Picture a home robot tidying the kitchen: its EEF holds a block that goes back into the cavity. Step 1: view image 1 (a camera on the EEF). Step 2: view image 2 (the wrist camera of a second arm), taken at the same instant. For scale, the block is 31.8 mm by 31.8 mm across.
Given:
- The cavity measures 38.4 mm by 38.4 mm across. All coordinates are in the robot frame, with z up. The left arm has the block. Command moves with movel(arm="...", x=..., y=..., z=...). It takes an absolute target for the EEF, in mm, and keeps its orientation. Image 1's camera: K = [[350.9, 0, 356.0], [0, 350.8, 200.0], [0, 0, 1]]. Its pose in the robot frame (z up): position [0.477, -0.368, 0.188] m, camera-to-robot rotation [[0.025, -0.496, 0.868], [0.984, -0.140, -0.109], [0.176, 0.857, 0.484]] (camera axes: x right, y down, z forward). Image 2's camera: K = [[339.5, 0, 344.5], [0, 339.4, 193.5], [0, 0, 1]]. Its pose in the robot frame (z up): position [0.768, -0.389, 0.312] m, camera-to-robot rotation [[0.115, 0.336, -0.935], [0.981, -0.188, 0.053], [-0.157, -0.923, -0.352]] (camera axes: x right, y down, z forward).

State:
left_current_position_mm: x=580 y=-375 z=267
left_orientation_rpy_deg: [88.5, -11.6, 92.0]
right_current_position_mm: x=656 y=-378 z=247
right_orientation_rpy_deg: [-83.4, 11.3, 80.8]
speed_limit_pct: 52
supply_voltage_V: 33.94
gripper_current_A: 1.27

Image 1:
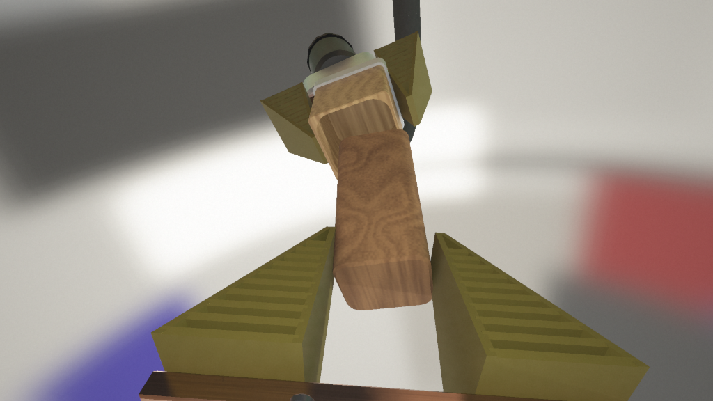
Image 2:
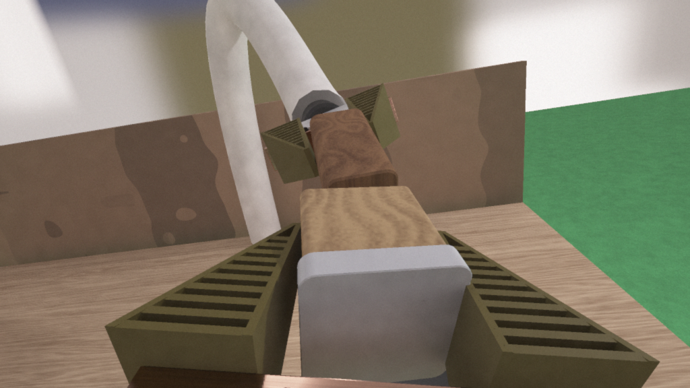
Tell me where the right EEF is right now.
x=656 y=-378 z=247
